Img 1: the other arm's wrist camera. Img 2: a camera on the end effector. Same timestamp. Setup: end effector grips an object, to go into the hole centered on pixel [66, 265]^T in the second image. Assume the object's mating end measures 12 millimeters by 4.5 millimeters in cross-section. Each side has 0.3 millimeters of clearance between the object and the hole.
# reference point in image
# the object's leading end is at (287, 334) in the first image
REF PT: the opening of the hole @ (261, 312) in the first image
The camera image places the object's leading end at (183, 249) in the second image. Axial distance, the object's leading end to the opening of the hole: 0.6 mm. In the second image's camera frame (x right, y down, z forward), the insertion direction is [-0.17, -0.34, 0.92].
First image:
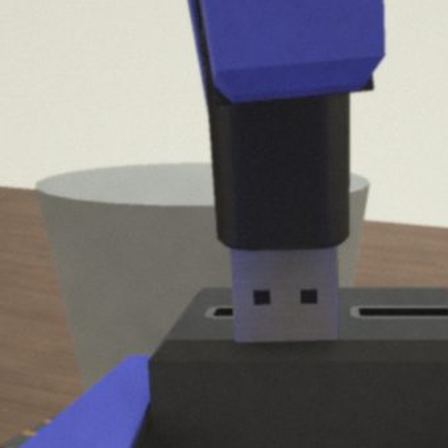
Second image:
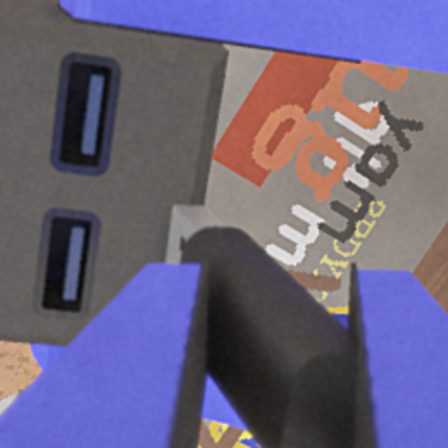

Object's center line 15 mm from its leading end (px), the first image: (282, 210)
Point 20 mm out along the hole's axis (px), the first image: (258, 159)
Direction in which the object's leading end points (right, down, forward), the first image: [0.01, 0.89, 0.46]
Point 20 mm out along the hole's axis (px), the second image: (65, 322)
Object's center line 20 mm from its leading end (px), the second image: (234, 308)
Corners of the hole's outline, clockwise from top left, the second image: (51, 215), (93, 220), (80, 313), (40, 309)
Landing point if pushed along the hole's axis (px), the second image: (183, 248)
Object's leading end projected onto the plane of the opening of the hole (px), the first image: (287, 339)

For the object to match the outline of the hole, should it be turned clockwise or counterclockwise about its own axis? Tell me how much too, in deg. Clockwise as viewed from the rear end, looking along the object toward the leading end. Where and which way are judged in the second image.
Clockwise, 1°

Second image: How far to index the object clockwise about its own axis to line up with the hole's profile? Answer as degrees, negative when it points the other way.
1

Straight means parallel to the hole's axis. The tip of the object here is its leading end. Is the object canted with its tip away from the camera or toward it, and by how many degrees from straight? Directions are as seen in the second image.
Tip toward the camera, 4°

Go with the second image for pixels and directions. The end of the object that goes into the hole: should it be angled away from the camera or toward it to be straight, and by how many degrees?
Away from the camera, 4°

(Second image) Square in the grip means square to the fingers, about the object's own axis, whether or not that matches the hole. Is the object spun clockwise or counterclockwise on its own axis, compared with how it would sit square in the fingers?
Clockwise

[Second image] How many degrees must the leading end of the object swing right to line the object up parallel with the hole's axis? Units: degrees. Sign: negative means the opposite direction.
11

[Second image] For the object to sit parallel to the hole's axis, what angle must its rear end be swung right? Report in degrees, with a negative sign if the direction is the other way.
-11

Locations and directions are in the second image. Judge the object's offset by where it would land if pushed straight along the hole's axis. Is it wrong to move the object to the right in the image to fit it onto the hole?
Yes

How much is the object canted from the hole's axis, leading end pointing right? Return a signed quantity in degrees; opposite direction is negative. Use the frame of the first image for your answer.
1
